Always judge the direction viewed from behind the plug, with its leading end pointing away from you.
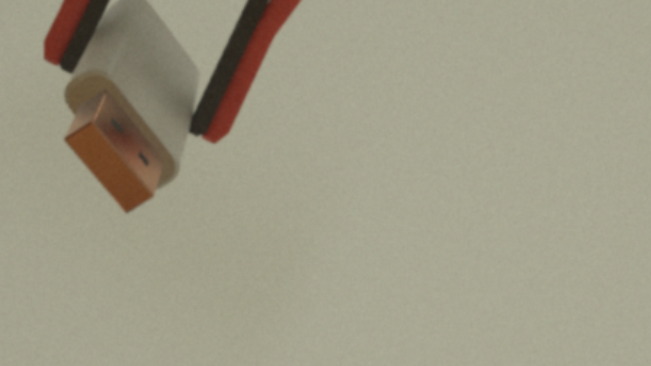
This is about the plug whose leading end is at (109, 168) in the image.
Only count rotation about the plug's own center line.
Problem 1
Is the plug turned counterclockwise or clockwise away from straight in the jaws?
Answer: counterclockwise

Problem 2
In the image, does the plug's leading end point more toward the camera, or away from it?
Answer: toward

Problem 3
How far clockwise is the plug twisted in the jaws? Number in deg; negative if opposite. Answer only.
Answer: -28
